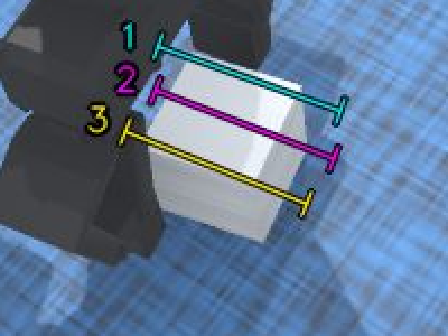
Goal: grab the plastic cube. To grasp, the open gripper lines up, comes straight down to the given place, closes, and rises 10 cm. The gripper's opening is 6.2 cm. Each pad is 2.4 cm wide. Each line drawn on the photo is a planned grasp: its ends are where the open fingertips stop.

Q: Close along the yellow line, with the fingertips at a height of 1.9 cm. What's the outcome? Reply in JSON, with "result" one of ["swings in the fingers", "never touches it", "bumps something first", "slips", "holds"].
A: {"result": "holds"}
